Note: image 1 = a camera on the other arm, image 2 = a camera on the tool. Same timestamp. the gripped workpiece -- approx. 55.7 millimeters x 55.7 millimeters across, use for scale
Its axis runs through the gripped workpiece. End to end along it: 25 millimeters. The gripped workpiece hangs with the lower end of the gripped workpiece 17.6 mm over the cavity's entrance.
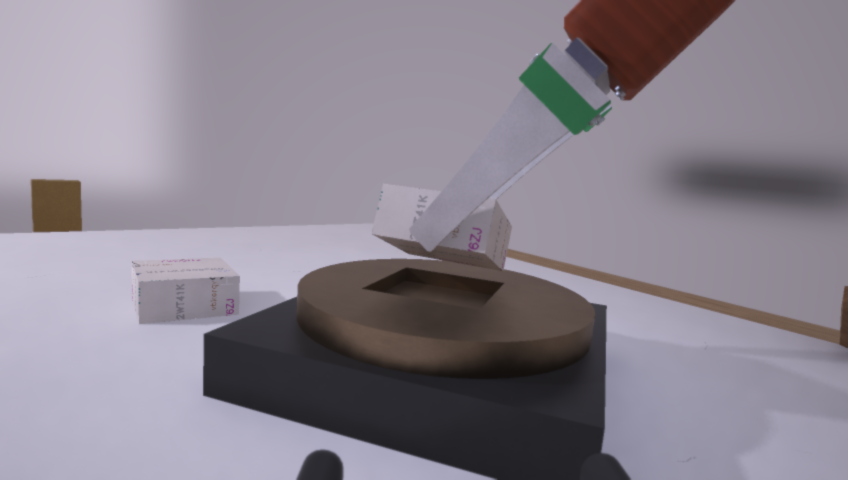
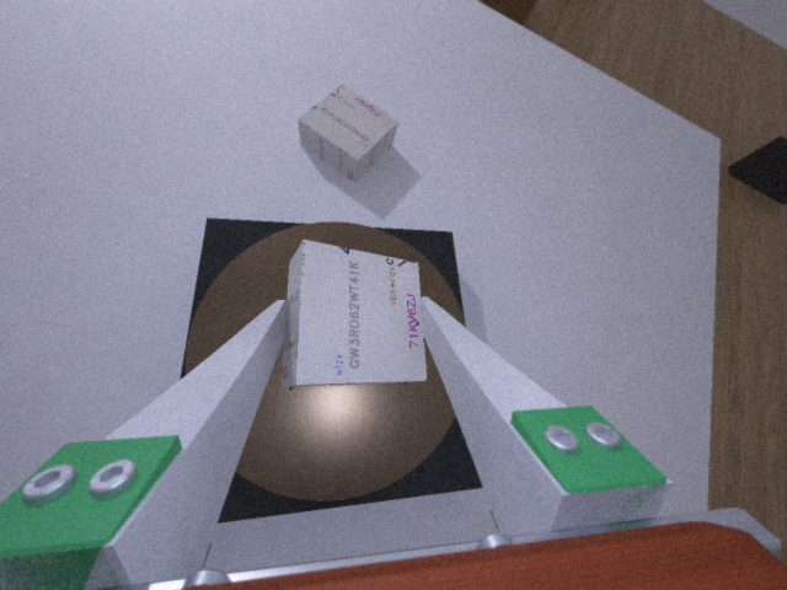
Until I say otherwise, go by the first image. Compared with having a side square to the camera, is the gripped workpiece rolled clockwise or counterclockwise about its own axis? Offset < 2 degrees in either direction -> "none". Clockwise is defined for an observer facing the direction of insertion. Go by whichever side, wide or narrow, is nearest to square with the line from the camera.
Clockwise
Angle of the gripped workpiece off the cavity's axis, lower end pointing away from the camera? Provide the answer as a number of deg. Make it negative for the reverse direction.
-17.7
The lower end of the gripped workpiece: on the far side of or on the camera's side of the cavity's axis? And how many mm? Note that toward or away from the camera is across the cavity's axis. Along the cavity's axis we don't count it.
Camera's side, 3.6 mm
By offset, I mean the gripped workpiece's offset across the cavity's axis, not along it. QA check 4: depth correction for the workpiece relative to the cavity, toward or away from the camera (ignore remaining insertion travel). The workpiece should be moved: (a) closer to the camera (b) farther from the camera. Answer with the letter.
b
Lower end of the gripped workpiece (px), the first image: (441, 253)
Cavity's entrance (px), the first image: (437, 285)
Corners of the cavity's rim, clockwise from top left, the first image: (361, 288), (406, 267), (504, 282), (479, 309)
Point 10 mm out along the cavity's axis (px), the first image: (439, 266)
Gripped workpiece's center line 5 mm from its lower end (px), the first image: (443, 244)
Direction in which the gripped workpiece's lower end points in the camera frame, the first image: [-0.21, 0.97, -0.14]
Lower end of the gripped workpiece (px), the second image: (345, 325)
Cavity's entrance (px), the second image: (349, 330)
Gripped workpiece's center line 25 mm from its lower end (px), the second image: (367, 313)
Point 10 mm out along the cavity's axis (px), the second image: (351, 325)
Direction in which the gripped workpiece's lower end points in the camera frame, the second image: [-0.50, 0.28, 0.82]
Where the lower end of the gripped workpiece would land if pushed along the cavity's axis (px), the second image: (343, 332)
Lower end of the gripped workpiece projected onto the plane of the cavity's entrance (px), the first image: (438, 287)
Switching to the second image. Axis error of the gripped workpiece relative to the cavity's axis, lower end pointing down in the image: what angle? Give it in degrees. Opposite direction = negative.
-0.5
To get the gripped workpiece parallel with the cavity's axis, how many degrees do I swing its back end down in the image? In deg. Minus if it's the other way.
-0.5
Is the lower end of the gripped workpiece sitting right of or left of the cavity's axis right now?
Left
